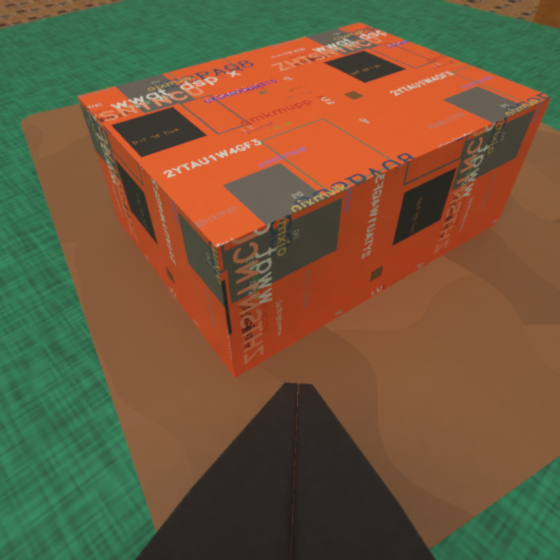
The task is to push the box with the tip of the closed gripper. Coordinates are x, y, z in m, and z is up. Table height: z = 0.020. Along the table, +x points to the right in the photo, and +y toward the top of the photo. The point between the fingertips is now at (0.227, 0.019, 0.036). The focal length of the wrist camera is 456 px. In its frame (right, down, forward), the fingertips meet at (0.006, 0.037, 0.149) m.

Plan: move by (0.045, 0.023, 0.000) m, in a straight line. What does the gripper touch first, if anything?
Nothing
